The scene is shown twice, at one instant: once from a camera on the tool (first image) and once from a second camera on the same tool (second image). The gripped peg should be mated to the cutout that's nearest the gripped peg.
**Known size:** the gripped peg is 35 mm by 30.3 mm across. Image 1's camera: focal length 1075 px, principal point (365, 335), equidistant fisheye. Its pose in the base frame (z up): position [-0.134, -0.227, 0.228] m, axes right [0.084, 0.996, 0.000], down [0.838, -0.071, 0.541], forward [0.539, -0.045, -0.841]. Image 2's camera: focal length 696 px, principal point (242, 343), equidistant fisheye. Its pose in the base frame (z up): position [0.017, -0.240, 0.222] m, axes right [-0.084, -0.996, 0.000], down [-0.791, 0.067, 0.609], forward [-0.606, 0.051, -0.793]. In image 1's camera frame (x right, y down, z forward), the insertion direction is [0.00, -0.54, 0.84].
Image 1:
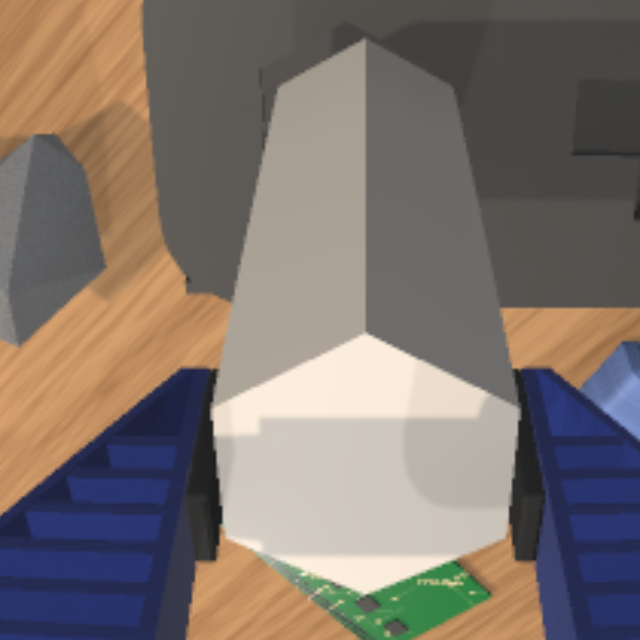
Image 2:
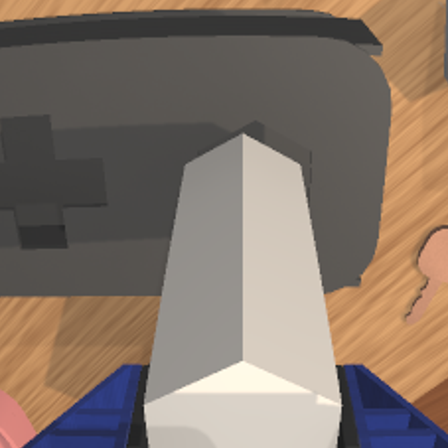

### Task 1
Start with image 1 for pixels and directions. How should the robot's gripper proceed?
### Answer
Move the gripped peg 3.4 mm left. Then guide it straight in.
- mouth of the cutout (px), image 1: (347, 114)
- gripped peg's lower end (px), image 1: (365, 132)
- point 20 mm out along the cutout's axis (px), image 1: (345, 157)
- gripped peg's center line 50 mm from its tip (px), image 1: (365, 270)
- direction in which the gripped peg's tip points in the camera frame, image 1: [0.00, -0.54, 0.84]
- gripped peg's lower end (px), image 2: (242, 194)
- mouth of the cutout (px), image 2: (254, 180)
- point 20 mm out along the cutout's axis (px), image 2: (256, 212)
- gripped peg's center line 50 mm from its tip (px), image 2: (242, 296)
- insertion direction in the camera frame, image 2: [0.00, -0.61, 0.79]
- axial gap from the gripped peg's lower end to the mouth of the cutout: 9.0 mm
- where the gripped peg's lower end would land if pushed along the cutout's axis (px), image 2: (242, 180)
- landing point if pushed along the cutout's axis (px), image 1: (365, 114)
